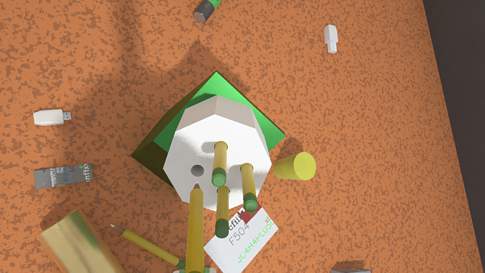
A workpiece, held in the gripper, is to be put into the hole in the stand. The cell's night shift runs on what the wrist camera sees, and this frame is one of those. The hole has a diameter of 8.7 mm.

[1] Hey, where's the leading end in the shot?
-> [197, 182]

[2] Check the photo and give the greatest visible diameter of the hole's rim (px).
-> 14

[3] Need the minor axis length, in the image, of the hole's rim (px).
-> 12

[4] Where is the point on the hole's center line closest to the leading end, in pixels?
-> [195, 179]

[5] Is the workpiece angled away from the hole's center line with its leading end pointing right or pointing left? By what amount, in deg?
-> 4.4 deg left

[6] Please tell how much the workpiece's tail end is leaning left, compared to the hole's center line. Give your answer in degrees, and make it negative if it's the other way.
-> -4.4

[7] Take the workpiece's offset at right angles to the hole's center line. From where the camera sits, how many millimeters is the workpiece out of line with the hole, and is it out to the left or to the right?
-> 1.1 mm, to the right

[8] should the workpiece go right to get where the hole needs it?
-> no

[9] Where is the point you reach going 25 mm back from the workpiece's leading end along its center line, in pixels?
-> [196, 204]

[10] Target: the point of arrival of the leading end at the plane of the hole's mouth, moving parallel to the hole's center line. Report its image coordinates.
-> [198, 172]

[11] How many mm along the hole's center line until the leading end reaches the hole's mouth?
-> 12.4 mm

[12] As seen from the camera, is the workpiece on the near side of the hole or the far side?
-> far

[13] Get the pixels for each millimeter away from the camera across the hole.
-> 1.4

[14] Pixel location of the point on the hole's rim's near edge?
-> [198, 164]

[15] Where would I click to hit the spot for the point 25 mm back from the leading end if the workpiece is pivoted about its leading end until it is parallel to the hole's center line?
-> [192, 204]

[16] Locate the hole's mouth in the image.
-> [197, 170]
